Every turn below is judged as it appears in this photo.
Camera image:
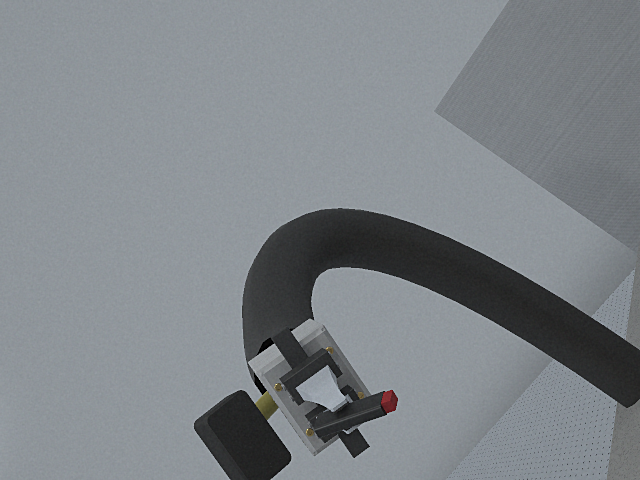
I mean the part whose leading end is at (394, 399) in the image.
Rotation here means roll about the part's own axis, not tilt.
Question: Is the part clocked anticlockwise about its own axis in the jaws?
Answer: Yes
